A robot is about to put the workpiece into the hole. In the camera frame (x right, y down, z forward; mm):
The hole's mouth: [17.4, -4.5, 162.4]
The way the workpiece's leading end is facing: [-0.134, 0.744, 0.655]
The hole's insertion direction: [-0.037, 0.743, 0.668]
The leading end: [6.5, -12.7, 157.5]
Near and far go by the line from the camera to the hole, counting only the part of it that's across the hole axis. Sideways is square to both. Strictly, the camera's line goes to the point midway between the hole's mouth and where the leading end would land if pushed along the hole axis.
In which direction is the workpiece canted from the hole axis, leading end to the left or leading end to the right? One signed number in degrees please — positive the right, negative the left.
-5

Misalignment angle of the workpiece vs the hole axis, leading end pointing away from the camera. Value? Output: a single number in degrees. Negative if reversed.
-1

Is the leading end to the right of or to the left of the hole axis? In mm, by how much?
11.4 mm left

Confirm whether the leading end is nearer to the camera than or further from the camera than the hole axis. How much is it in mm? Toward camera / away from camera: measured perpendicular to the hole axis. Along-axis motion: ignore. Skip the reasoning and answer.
0.4 mm further
